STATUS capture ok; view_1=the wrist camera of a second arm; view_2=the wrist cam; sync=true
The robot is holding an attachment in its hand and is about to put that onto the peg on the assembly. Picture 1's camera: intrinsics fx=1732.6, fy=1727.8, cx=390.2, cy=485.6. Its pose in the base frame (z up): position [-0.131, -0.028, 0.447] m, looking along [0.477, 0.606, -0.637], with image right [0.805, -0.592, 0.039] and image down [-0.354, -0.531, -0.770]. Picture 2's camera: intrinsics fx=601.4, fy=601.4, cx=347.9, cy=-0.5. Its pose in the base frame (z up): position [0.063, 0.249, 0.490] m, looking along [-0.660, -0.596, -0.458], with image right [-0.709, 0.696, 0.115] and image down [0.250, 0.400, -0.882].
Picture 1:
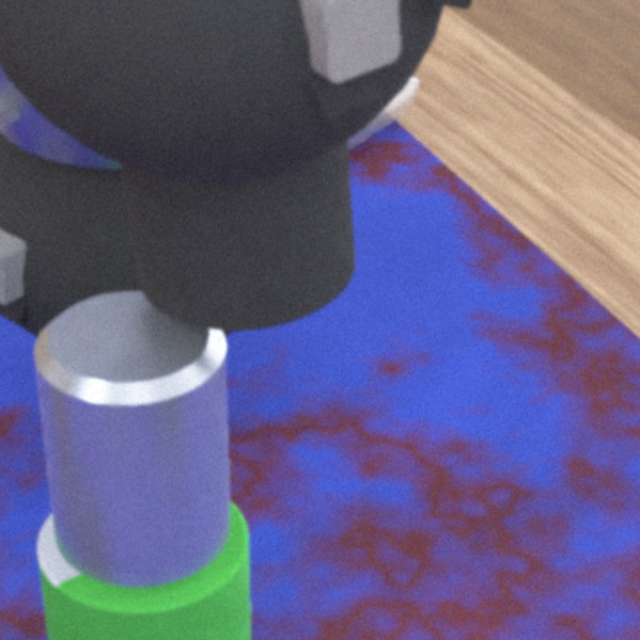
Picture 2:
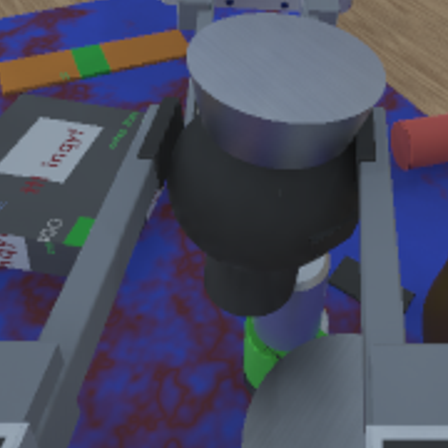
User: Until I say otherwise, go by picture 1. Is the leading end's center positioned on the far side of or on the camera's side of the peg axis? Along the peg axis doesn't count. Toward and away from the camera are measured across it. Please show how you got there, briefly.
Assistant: Picture 1: leading end at (247, 269), peg at (129, 335)
Picture 2: leading end at (250, 276), peg at (294, 255)
Let g be the gap along the axis, d the offset away from picture 1's camera, and s the offset to the right in picture 1
s ≈ 16.4 mm
In picture 1 it looks 8.3 mm out along the axis: 0.82 g + 0.57 d - 0.02 s = 8.3
In picture 2 it looks -7.4 mm out along the axis: 0.63 g - 0.75 d - 0.2 s = -7.4
Solving: g = 4.2 mm, d = 9.0 mm
Answer: Far side
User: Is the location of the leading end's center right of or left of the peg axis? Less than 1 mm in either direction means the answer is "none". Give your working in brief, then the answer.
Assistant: Leading end at (247, 269), peg at (129, 335)
Gap along the axis ≈ 4.2 mm
Pushed straight on, it lands at (248, 294)
Its miss has a component of 120.4 px right
Scale that way ≈ 7.32 px/mm
Offset = 120.4 / 7.32 = 16.4 mm
Answer: Right
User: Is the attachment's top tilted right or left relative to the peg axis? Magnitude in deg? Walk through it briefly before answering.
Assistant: Leading end at (247, 269)
30 mm back along its center line: (224, 72)
If it were straight, that would be at (244, 69)
The difference has a component of 19.9 px left
At about 7.88 px/mm, that's 19.9 / 7.88 = 2.5 mm
Its top leans asin(2.5 / 30) = 5° that way, so its leading end points right
Answer: Left, 5°
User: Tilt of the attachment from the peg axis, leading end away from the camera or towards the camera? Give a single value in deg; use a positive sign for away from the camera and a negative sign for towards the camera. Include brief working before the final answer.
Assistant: If it were straight, the attachment would be seen about 57° from end-on
It's seen about 57° from end-on
Its top leans 57 - 57 = 0°
Answer: 0
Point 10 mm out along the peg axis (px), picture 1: (125, 272)
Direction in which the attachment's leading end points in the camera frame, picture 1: [0.04, 0.75, 0.65]
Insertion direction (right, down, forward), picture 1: [-0.04, 0.77, 0.64]
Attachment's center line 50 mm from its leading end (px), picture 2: (271, 157)
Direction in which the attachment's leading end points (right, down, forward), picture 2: [-0.19, 0.89, 0.42]
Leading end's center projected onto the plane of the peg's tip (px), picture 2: (249, 284)
